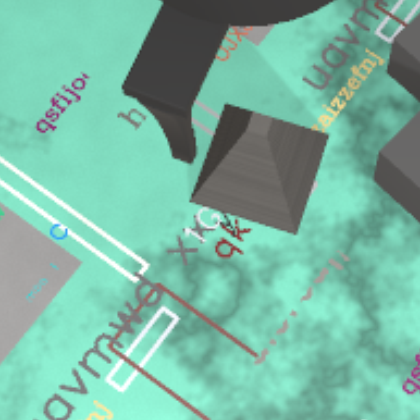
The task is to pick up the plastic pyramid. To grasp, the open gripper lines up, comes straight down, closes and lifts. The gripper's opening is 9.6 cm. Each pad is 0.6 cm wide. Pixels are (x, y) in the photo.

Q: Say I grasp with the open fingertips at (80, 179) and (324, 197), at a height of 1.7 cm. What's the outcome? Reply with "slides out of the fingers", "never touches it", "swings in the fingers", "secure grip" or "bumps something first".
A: slides out of the fingers
